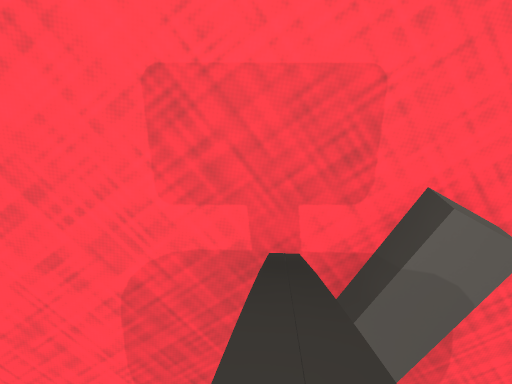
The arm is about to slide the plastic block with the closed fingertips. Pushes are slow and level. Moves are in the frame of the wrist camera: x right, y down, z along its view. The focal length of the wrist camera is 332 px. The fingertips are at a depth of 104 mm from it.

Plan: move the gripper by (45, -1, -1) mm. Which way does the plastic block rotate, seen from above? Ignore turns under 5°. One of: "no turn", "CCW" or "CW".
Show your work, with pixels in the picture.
The push goes from (283, 258) to (428, 254).
In the picture, it goes mostly right.
The center of mass is at (406, 296). Projected to the push's height, it's at (403, 290).
The push's line passes above the center of mass.
Pushing right, above the center of mass, turns it clockwise.
Answer: CW

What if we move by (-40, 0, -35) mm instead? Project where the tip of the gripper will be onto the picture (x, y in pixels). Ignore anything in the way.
(103, 292)

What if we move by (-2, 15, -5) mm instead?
(278, 313)

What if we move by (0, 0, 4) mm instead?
(282, 255)
